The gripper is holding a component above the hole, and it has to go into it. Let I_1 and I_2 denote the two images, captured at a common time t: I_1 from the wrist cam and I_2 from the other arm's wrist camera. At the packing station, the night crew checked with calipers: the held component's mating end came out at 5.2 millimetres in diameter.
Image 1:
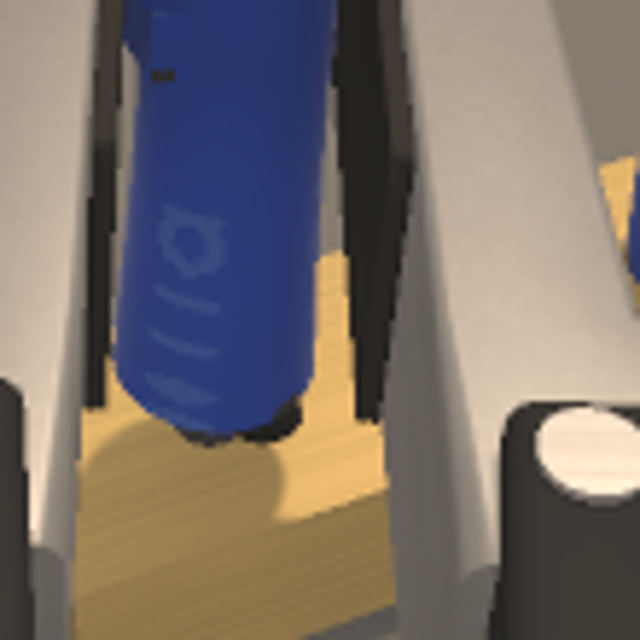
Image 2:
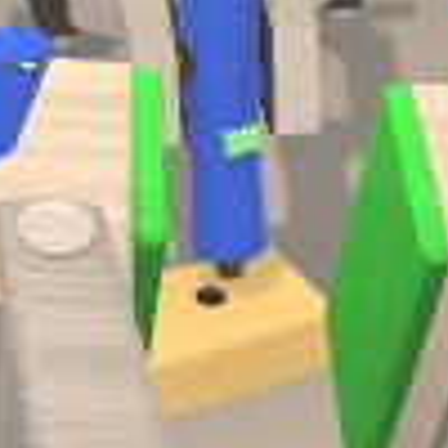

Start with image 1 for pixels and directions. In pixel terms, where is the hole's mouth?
(262, 413)
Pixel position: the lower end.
(208, 420)
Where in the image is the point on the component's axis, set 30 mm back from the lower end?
(232, 92)
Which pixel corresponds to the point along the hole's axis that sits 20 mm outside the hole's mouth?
(250, 202)
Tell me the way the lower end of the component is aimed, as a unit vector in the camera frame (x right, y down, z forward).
[-0.02, 0.80, 0.60]
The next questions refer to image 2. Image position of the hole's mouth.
(210, 296)
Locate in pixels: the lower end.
(230, 272)
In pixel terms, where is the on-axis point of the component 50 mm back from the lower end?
(218, 17)
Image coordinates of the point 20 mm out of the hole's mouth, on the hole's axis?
(217, 203)
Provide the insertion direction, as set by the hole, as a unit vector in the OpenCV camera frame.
[-0.02, 0.83, 0.56]
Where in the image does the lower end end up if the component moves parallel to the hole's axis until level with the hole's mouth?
(229, 285)
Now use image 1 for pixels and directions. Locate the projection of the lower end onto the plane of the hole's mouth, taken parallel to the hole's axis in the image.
(210, 449)
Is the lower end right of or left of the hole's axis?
Left
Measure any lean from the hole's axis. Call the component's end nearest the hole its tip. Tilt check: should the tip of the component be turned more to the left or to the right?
right
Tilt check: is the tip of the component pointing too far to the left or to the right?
left
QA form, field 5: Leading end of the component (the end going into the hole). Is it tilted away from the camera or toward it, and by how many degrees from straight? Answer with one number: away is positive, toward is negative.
2°
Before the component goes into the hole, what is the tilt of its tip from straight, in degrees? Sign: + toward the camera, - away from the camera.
-2°
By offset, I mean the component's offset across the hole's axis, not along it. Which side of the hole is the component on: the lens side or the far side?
the lens side
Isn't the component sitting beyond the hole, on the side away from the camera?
No
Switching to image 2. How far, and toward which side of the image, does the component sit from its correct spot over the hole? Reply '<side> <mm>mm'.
right 3.2mm
